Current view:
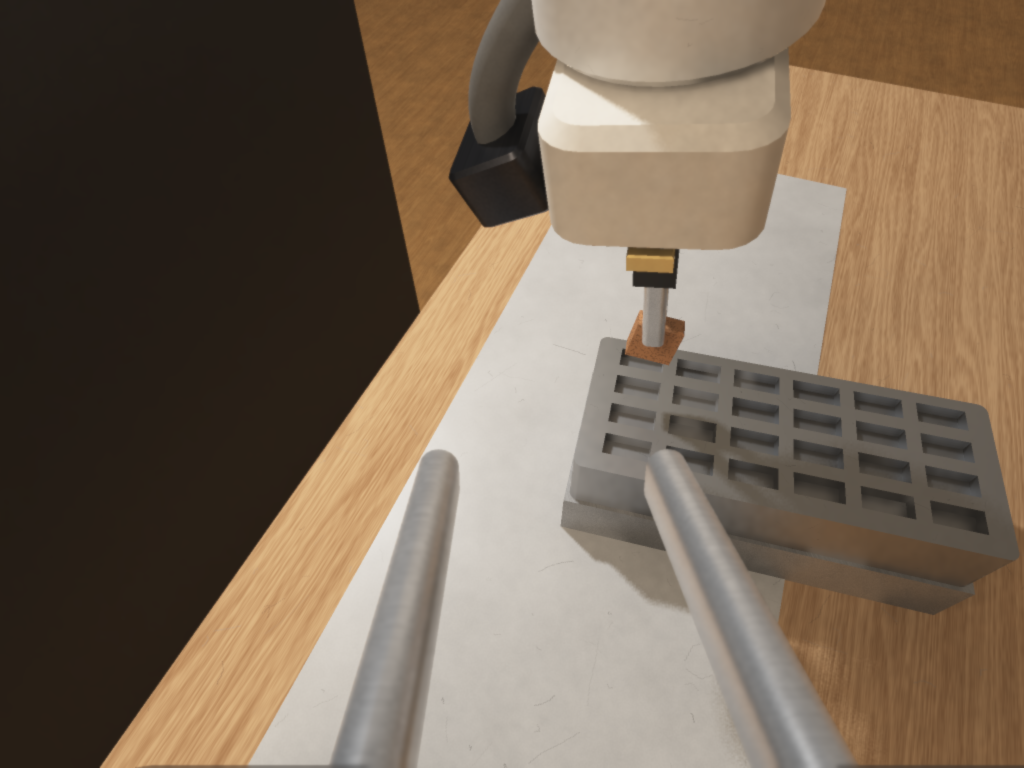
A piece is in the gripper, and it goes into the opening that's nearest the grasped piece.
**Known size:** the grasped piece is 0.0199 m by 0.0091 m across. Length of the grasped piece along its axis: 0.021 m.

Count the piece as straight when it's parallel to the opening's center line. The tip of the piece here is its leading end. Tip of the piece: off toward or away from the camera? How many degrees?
Toward, 5°

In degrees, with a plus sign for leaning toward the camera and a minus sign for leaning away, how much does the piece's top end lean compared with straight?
-5°
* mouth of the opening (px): [637, 387]

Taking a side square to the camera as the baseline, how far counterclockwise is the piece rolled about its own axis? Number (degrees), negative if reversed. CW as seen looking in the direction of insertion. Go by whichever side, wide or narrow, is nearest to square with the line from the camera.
14
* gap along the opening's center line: 30.9 mm

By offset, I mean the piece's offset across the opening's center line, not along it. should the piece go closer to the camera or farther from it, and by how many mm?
farther from the camera, 3.1 mm

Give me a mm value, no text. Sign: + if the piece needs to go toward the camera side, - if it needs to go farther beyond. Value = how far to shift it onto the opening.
-3.1
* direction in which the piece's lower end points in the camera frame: [-0.13, 0.60, 0.79]
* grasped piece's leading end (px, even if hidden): [647, 353]

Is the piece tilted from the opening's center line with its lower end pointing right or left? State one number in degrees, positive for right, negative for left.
-8
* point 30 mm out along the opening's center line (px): [647, 349]
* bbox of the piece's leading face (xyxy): [626, 342, 667, 364]
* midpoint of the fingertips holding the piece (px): [654, 328]
